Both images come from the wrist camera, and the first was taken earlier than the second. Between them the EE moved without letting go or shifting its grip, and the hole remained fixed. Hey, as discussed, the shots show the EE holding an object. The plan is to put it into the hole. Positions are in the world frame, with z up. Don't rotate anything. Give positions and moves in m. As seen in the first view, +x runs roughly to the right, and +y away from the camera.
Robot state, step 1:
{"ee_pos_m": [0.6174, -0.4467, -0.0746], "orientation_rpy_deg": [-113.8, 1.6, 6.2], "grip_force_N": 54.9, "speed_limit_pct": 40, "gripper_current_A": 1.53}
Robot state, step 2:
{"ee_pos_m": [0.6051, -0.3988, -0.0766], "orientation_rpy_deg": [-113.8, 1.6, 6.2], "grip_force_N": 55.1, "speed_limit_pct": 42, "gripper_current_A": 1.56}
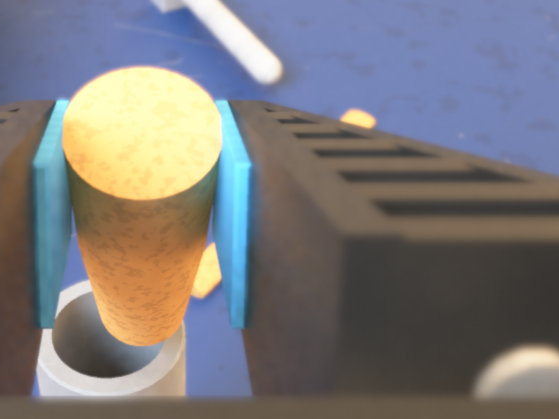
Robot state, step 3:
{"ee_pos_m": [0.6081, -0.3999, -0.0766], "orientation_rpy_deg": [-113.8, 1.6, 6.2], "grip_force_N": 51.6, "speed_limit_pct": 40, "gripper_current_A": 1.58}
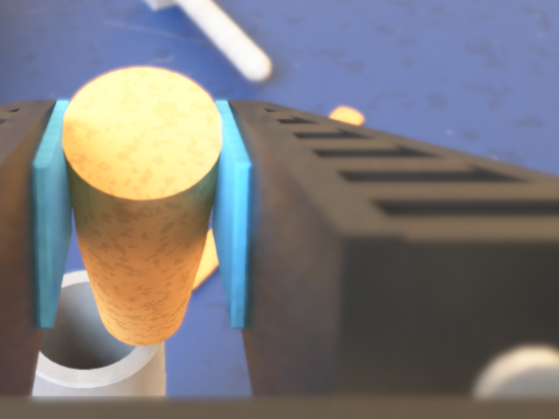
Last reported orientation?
[-113.8, 1.6, 6.2]
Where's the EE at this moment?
[0.6081, -0.3999, -0.0766]
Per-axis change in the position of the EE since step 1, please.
[-0.0093, 0.0468, -0.0020]
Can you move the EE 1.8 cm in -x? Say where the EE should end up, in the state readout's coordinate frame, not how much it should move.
[0.5901, -0.3999, -0.0766]
